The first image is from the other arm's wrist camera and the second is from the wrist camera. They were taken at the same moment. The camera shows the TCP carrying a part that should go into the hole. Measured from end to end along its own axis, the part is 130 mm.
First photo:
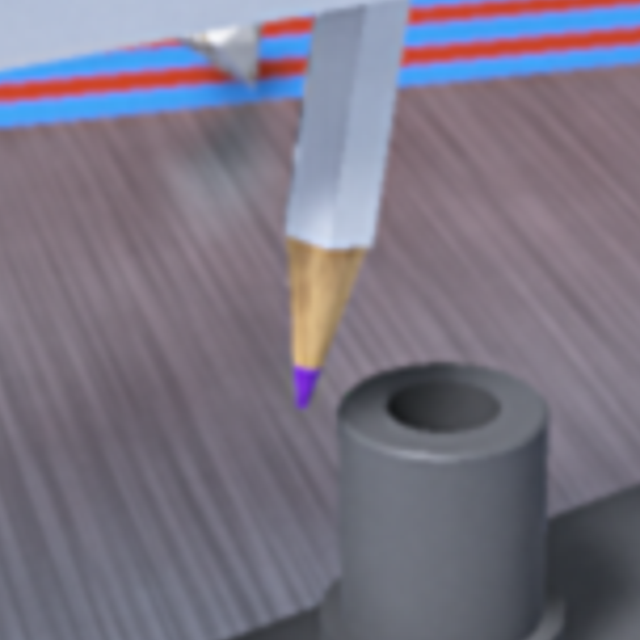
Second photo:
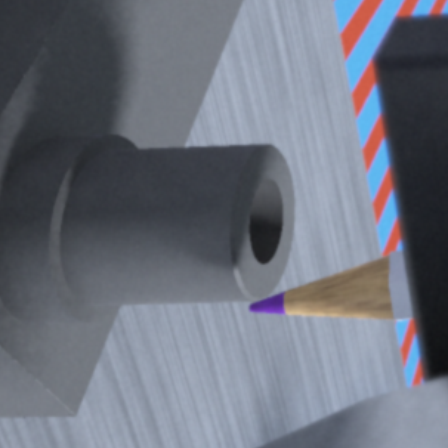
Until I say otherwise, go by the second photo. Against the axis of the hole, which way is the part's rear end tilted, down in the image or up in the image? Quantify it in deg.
up, 7°
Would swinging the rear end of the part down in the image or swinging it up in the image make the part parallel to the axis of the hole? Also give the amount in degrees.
down, 7°
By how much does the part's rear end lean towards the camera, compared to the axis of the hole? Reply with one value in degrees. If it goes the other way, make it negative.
-7
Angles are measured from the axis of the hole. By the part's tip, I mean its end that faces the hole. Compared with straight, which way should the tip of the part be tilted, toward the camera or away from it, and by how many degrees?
Away from the camera, 7°
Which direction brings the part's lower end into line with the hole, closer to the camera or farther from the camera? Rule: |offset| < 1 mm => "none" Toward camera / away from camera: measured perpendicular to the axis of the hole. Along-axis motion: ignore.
farther
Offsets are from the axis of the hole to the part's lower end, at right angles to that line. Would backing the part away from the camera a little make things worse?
No
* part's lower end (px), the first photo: (302, 406)
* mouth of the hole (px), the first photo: (443, 406)
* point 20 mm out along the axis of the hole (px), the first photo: (444, 206)
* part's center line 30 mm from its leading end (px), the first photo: (349, 88)
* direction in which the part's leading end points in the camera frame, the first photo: [-0.16, 0.89, 0.43]
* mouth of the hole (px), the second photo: (267, 220)
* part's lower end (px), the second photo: (250, 308)
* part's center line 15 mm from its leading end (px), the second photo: (379, 288)
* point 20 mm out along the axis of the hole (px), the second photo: (417, 216)
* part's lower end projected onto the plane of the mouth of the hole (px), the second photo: (226, 308)
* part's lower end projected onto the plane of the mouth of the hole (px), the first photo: (302, 434)
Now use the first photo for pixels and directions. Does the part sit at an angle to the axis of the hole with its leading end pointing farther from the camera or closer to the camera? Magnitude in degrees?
closer, 3°
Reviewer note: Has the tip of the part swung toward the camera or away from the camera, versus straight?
The tip has swung 3° toward the camera.
